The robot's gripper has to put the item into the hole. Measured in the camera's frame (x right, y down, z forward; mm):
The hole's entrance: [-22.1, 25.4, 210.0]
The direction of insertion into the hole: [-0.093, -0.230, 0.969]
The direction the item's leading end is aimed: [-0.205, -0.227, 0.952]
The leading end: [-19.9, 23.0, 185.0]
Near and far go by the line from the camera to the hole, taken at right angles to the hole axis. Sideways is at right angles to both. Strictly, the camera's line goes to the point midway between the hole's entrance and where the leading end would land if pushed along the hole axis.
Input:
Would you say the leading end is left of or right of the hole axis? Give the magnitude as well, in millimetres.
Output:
0.4 mm left
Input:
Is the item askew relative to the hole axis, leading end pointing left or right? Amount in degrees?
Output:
6° left
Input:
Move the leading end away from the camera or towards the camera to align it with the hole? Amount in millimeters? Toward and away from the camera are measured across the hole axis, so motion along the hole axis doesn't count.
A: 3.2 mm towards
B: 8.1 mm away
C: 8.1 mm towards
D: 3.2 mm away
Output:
B
